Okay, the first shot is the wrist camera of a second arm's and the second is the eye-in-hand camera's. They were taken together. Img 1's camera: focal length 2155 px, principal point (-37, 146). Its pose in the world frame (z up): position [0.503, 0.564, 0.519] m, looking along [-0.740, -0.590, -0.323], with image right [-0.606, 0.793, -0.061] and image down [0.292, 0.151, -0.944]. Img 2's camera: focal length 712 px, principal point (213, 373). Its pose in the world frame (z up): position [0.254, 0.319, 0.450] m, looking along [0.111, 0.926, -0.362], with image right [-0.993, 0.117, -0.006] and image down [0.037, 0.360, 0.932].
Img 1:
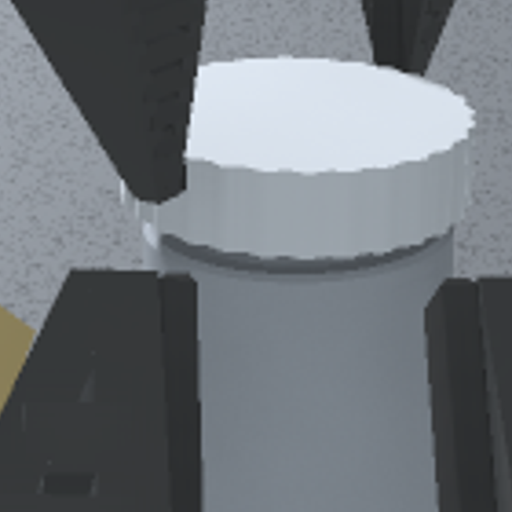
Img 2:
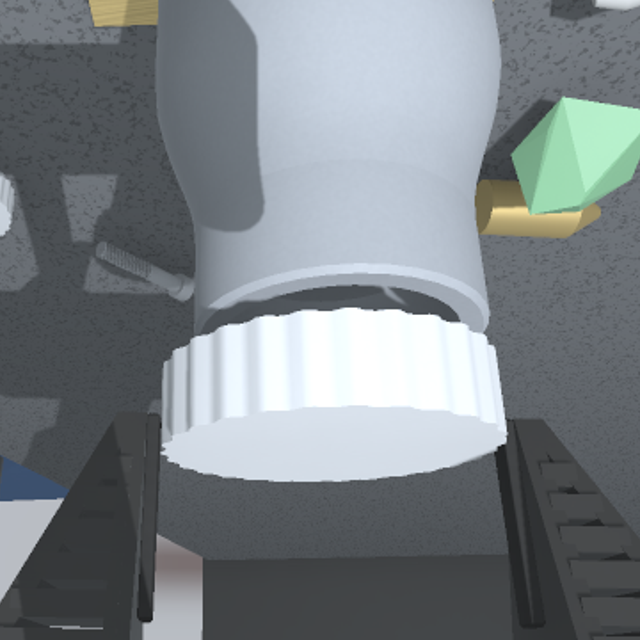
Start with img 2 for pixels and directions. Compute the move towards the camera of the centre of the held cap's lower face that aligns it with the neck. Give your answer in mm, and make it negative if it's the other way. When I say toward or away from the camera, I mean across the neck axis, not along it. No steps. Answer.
0.7

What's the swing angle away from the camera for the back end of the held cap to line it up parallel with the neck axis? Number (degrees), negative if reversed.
-2.4

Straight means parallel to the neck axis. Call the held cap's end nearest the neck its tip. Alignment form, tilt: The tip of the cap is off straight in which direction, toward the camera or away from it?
The tip is off straight by 2.4° toward the camera.

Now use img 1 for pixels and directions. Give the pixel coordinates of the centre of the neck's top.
(296, 218)

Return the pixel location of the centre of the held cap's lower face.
(293, 191)

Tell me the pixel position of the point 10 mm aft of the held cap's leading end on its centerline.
(295, 124)

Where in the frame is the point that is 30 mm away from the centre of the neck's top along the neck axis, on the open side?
(294, 16)

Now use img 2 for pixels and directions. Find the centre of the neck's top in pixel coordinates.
(337, 341)

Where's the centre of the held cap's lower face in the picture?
(323, 374)

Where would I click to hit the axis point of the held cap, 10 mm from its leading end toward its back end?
(327, 438)

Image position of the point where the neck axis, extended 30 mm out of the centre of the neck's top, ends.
(349, 540)

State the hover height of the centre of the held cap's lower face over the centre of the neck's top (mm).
5.0 mm

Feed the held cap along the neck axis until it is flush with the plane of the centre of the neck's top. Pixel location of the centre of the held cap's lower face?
(322, 343)

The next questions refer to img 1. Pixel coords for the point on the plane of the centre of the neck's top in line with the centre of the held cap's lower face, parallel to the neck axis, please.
(294, 224)

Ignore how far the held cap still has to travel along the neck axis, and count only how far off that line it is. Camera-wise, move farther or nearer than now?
Farther

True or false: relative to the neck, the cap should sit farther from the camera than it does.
True

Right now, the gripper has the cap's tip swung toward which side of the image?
Left

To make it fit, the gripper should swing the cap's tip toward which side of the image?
Right
